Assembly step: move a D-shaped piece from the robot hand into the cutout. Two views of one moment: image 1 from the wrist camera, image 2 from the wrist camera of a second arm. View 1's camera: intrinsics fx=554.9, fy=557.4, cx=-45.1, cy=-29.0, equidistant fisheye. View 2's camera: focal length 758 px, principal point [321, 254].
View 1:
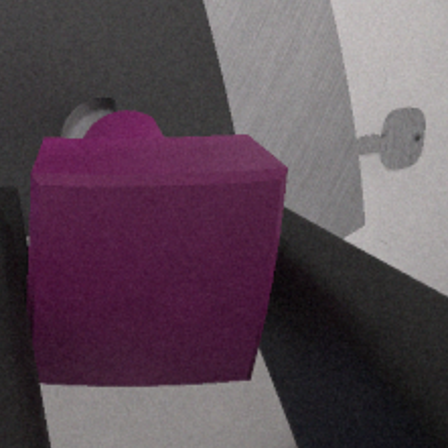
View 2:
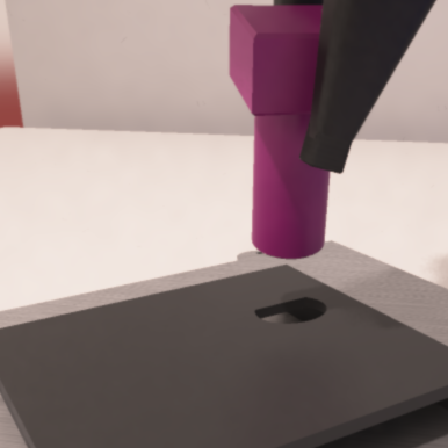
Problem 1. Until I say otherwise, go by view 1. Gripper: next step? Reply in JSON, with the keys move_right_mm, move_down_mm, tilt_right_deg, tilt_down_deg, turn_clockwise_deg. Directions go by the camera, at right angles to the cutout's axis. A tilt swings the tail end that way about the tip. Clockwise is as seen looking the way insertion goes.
{"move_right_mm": 0.0, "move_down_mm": 0.0, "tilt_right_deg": 14, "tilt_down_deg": -2, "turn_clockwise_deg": -16}
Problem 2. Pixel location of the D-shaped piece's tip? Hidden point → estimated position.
[125, 156]
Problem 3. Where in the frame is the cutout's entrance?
[101, 137]
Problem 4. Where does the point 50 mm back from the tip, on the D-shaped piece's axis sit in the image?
[145, 254]
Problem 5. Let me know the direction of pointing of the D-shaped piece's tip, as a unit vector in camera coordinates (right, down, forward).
[0.24, 0.06, 0.97]
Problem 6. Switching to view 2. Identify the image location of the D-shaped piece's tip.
[288, 241]
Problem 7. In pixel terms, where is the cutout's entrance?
[290, 309]
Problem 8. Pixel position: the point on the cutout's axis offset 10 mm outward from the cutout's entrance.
[289, 276]
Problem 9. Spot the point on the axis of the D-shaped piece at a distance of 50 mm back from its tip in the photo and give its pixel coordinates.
[297, 65]
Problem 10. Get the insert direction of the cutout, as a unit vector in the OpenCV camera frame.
[0.03, 0.95, 0.31]
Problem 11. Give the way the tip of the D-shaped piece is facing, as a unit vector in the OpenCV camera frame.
[-0.07, 0.86, 0.51]
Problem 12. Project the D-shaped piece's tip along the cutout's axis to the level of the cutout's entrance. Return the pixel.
[291, 309]
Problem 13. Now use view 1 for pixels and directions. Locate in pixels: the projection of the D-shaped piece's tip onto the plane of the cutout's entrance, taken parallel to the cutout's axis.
[101, 137]
